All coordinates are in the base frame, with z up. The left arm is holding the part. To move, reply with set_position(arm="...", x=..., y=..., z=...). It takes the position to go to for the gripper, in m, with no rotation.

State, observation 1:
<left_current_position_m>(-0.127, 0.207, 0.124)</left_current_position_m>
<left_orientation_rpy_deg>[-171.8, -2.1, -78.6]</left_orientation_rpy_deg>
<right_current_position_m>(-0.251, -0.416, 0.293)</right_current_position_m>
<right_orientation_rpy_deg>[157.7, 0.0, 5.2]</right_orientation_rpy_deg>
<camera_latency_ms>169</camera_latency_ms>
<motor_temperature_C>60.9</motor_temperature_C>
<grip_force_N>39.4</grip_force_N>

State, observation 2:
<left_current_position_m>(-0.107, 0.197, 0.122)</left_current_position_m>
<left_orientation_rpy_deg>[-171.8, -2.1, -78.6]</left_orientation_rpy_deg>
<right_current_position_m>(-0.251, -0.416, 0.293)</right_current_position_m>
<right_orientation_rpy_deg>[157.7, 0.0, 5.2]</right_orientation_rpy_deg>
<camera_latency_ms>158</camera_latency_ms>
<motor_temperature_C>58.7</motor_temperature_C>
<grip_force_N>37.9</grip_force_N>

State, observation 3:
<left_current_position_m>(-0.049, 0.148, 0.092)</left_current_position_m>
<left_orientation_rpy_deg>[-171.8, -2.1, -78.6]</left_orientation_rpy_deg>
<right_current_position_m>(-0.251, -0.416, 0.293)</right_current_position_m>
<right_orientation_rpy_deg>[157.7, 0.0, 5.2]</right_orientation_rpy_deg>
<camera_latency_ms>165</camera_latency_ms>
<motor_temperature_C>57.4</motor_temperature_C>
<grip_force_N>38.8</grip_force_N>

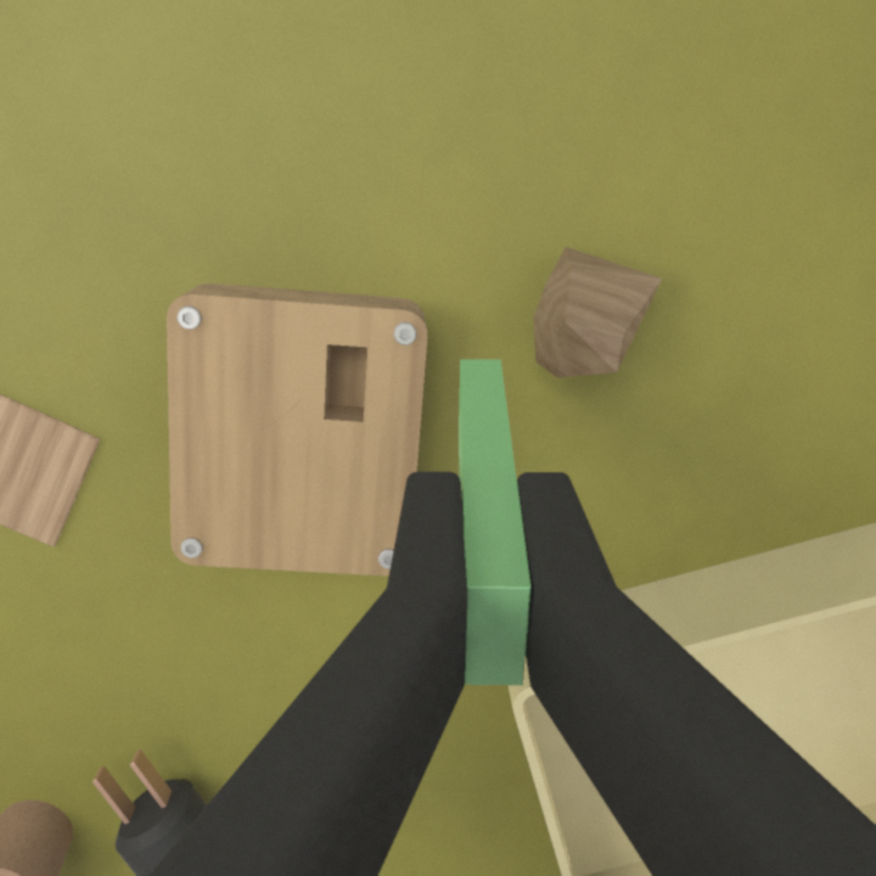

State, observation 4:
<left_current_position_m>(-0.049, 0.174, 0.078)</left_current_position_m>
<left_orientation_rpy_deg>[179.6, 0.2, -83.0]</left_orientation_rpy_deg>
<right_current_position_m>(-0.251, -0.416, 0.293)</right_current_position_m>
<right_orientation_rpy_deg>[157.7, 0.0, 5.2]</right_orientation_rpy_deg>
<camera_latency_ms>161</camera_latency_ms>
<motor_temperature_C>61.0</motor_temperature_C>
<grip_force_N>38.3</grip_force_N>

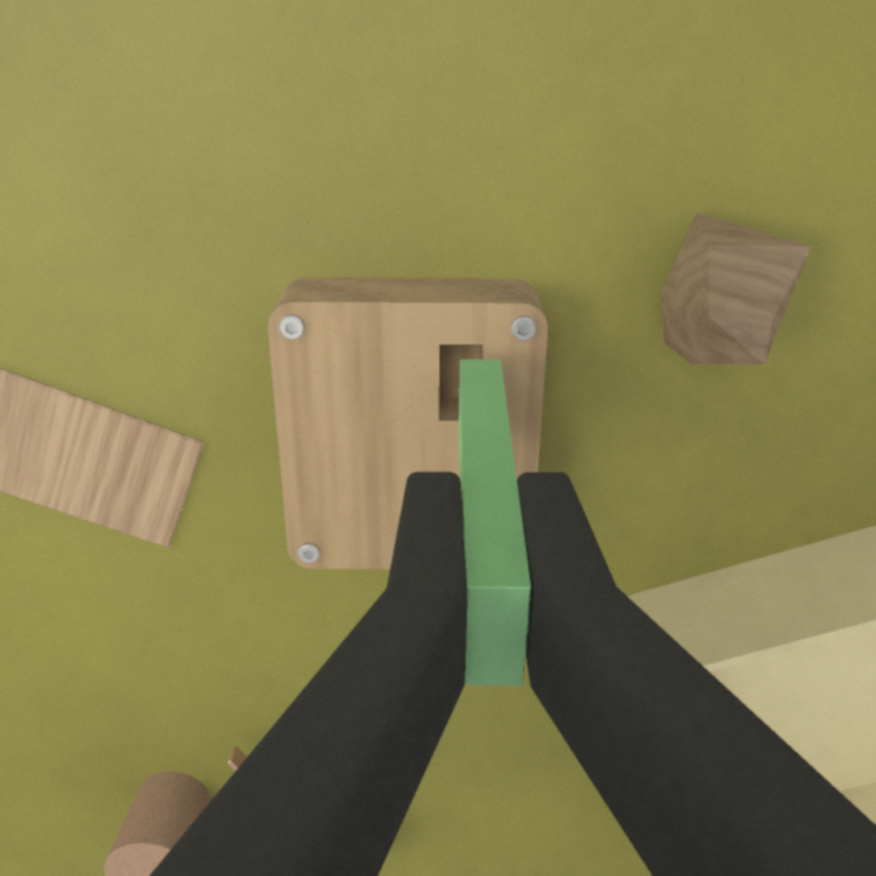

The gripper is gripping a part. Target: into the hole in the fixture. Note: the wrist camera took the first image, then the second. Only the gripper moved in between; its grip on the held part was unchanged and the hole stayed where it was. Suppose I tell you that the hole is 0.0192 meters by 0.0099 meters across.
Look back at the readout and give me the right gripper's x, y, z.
(-0.251, -0.416, 0.293)

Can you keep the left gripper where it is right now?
set_position(arm="left", x=-0.049, y=0.174, z=0.078)
